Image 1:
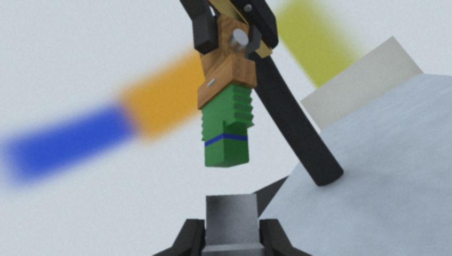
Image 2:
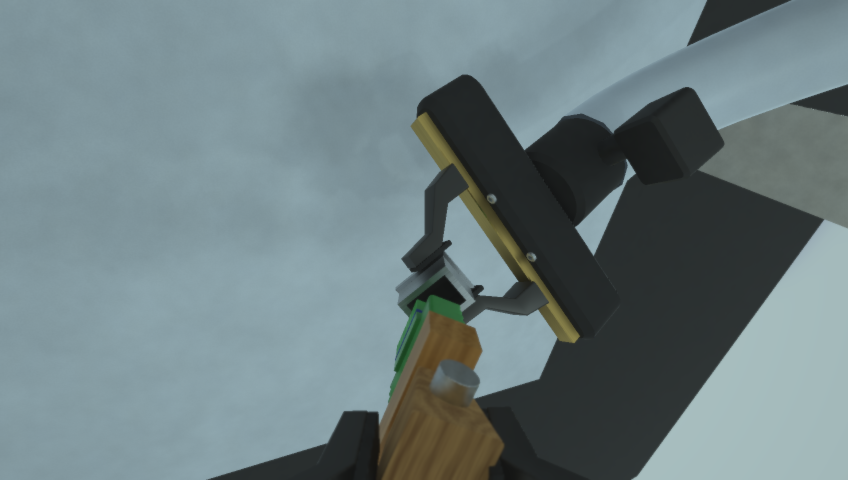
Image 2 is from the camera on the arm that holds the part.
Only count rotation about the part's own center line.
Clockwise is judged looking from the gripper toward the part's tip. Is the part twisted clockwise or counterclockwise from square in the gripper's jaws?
clockwise

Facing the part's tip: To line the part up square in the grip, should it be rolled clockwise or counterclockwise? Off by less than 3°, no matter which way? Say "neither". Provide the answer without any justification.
clockwise
